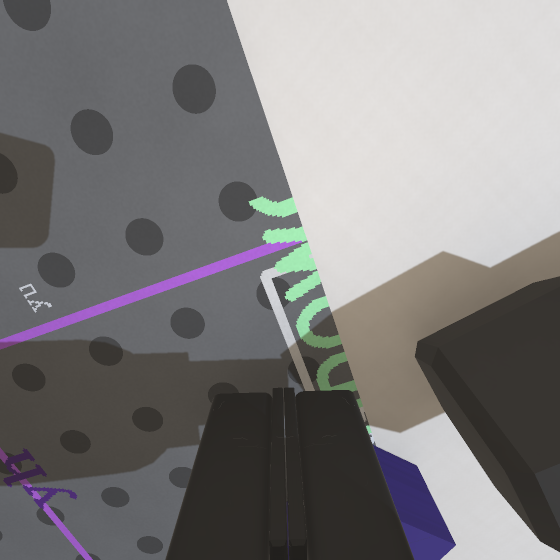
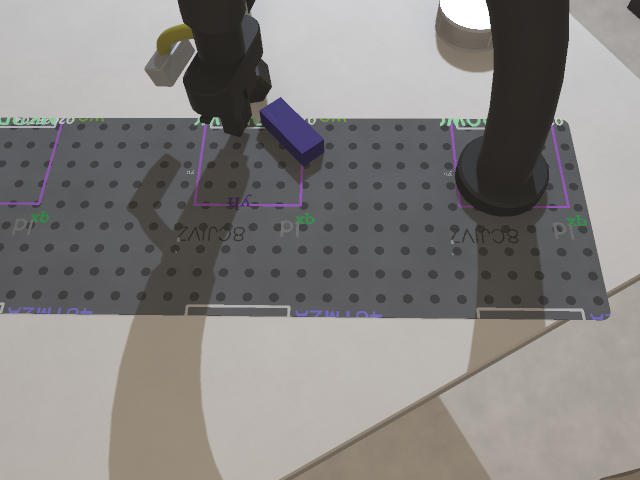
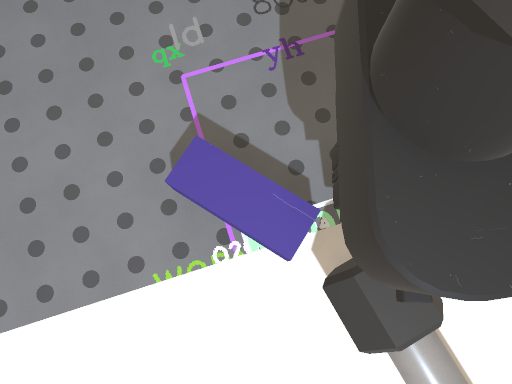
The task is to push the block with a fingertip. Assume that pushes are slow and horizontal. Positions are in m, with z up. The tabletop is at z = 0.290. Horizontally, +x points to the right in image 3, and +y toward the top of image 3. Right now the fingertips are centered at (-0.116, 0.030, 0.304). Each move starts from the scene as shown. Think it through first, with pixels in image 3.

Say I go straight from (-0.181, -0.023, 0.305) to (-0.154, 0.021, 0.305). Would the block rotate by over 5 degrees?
Center of mass: (242, 199)
Path: (224, 283) to (278, 196)
Looking along the push, its line passes 0.015 m right of the center of mass.
Pushing on the right turns it counterclockwise.
Answer: Yes

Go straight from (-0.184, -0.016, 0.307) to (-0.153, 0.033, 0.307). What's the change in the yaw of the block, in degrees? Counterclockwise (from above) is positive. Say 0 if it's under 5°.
Center of mass: (242, 199)
Path: (219, 268) to (279, 173)
Looking along the push, its line passes 0.010 m right of the center of mass.
Pushing on the right turns it counterclockwise.
Answer: 35
